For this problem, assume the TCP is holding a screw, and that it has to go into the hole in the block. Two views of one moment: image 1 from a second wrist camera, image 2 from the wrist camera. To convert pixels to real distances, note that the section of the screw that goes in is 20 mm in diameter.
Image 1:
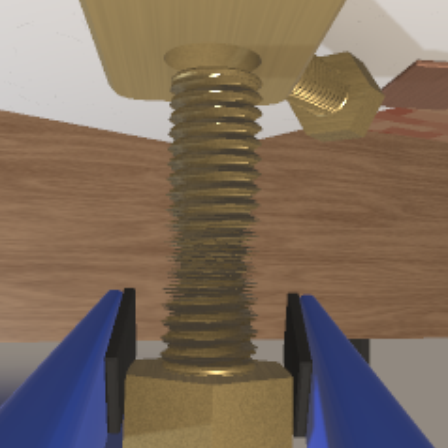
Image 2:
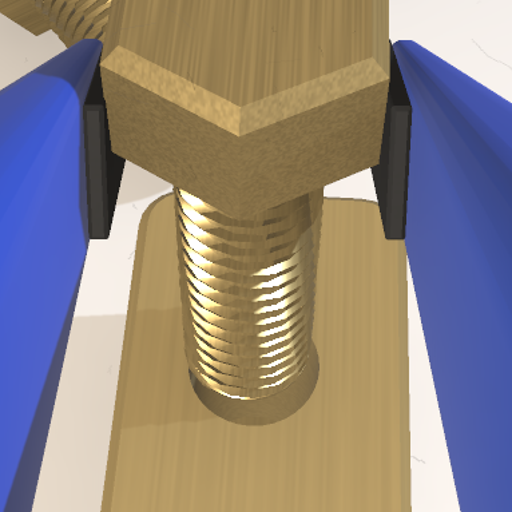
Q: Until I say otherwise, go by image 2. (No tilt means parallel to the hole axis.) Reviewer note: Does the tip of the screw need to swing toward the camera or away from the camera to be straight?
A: The tip needs to swing 2° away from the camera.

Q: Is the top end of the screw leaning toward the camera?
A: No

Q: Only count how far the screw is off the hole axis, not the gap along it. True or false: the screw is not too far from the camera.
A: False

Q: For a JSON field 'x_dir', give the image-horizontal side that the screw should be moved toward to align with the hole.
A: right

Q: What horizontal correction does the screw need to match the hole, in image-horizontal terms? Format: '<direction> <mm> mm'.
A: right 1.0 mm
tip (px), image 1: (216, 79)
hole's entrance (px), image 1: (212, 60)
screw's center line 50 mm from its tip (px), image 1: (209, 320)
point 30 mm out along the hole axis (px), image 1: (208, 202)
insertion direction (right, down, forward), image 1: [0.03, -0.99, 0.17]
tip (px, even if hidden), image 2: (247, 346)
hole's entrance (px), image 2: (253, 364)
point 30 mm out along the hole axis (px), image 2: (255, 264)
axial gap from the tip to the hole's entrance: 3.6 mm
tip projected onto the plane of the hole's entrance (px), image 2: (247, 357)
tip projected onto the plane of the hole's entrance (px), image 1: (217, 63)

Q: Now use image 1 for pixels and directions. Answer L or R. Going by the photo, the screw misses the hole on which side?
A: R

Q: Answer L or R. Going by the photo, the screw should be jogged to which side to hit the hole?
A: L
